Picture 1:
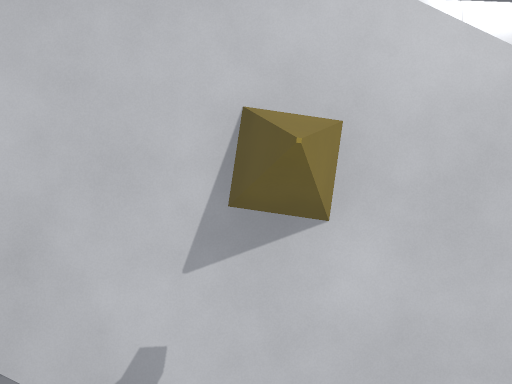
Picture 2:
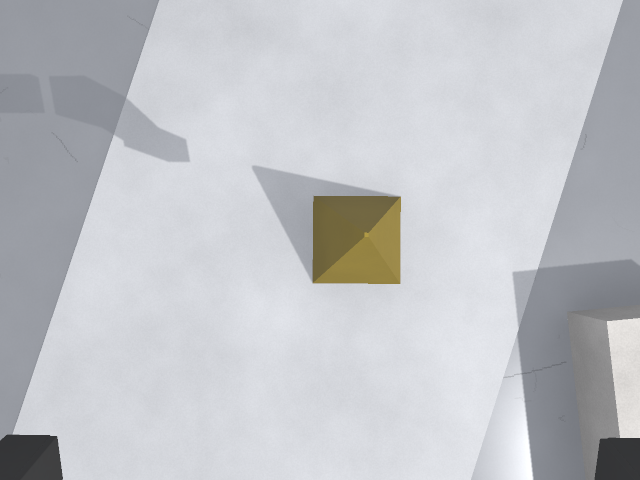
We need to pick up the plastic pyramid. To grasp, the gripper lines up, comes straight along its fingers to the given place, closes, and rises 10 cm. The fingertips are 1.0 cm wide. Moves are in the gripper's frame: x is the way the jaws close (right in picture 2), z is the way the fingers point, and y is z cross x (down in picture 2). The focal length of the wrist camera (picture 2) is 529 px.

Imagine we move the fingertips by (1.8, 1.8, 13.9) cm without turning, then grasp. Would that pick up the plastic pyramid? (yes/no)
no

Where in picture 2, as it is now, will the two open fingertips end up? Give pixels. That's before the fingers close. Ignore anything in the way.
(254, 298) and (480, 299)

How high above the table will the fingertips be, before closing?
2.4 cm

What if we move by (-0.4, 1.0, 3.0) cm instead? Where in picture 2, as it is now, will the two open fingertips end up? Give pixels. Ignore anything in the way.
(107, 415) and (515, 417)

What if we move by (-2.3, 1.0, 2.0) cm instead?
(10, 438) and (448, 440)
